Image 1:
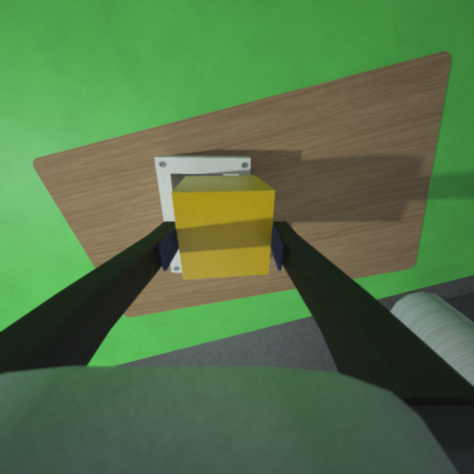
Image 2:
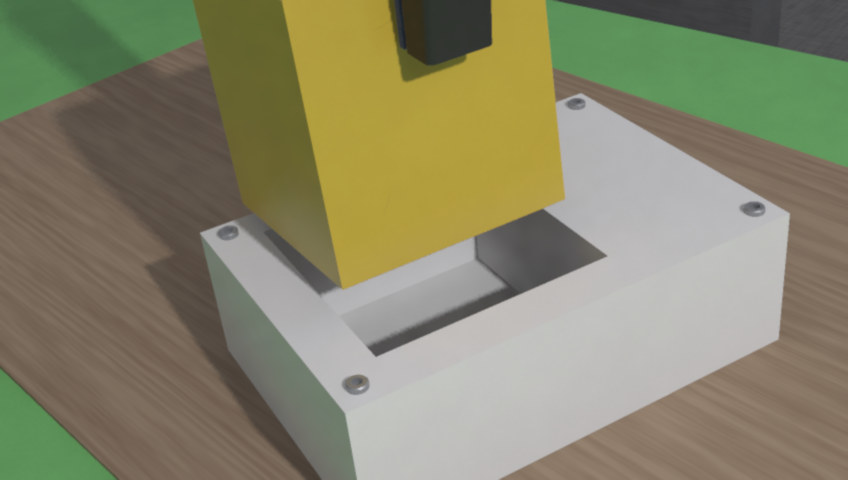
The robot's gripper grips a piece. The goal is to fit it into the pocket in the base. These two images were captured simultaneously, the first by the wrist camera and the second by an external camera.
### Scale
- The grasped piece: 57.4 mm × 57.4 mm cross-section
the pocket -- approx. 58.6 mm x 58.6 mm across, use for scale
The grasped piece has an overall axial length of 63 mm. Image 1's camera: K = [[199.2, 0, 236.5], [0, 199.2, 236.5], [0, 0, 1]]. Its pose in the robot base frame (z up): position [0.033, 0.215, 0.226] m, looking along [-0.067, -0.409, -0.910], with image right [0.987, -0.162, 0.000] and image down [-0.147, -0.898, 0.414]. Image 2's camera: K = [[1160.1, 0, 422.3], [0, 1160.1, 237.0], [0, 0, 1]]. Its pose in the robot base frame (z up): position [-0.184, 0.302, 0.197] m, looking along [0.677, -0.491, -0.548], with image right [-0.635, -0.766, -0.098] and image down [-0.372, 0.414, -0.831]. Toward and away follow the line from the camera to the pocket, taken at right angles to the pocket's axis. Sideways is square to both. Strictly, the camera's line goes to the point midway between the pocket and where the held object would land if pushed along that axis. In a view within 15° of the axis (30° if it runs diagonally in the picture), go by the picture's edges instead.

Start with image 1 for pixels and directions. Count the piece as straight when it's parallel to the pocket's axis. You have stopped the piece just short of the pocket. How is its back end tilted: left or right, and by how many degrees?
Right, 6°

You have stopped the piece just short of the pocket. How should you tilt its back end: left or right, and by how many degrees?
Left, 6°

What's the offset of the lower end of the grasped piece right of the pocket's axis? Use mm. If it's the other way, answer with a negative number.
13.3

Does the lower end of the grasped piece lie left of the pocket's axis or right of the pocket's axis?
Right

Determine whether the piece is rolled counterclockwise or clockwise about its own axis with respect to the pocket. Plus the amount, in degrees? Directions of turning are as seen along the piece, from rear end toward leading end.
Counterclockwise, 1°
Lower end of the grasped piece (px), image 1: [221, 208]
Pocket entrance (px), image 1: [206, 207]
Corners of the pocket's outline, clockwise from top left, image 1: [170, 173], [238, 174], [238, 236], [177, 236]
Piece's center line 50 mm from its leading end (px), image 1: [224, 230]
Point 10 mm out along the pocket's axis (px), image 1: [204, 210]
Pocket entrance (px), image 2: [428, 243]
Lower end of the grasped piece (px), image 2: [397, 201]
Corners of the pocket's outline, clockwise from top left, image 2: [263, 231], [469, 154], [608, 256], [375, 357]
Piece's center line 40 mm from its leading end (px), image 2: [368, 42]
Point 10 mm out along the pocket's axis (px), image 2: [424, 207]
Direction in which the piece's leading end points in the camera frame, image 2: [0.15, 0.87, 0.46]
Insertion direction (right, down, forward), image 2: [0.10, 0.83, 0.55]
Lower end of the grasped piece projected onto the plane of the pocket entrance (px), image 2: [399, 217]
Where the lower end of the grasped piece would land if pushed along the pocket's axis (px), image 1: [222, 207]
